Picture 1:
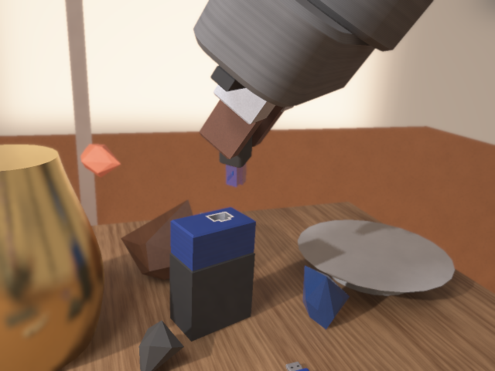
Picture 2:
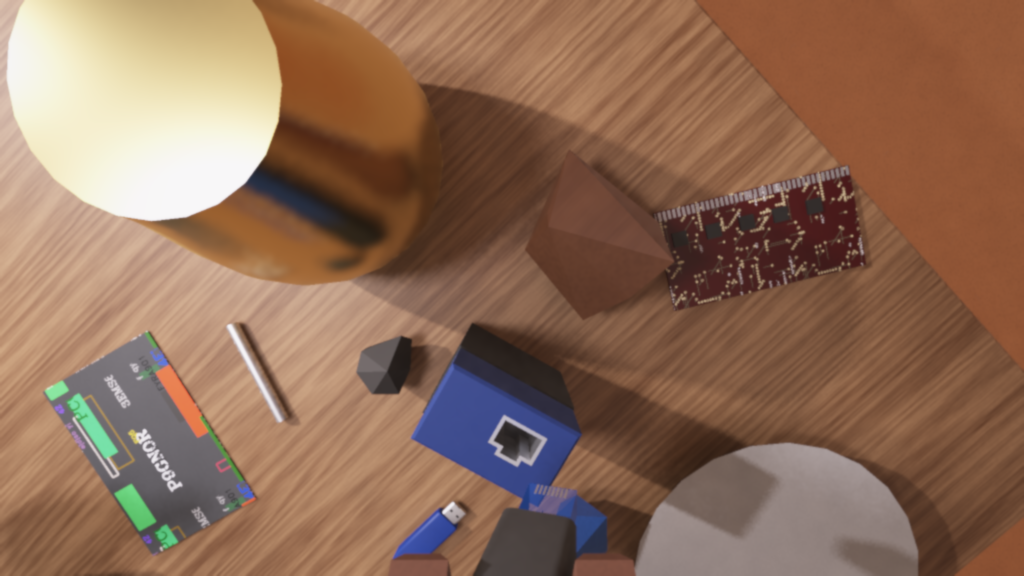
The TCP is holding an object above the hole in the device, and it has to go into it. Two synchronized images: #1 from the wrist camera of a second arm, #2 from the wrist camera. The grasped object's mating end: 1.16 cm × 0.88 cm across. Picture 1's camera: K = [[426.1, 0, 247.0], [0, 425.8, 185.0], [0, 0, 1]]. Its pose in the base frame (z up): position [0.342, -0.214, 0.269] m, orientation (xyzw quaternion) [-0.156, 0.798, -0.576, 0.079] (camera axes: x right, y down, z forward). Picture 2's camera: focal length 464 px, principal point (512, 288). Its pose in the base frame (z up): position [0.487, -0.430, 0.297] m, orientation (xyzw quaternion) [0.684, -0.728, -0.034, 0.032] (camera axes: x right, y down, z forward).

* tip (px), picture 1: (235, 180)
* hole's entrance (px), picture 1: (219, 216)
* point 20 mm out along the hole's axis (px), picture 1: (221, 184)
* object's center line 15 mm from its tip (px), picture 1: (235, 159)
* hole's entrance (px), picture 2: (517, 440)
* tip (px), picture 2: (553, 498)
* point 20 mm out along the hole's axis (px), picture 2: (518, 475)
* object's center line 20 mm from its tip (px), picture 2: (533, 558)
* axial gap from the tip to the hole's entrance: 20.9 mm
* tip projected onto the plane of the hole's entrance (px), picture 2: (546, 458)
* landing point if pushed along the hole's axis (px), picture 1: (234, 213)
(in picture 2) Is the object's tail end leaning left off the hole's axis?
yes
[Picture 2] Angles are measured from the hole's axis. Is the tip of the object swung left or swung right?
It's swung right.
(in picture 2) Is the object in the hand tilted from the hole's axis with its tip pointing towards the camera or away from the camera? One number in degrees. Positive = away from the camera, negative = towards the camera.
-3
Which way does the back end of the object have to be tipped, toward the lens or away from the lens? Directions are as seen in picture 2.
Toward the lens
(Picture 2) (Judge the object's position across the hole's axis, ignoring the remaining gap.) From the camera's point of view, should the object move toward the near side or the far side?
Toward the near side.
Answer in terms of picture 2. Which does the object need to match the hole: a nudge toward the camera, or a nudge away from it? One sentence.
It needs a nudge toward the camera.
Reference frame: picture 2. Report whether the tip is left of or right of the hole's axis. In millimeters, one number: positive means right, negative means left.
7.7
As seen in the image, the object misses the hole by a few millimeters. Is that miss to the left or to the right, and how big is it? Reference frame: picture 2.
To the right, 7.7 mm
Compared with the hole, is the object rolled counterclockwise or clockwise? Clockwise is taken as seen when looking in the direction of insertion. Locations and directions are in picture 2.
counterclockwise
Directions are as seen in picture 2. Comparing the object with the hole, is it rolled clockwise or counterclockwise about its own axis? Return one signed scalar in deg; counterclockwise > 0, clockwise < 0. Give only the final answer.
30
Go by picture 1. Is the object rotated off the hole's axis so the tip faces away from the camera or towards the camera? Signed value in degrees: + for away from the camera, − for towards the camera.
17
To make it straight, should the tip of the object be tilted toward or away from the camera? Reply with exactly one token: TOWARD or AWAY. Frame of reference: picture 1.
TOWARD
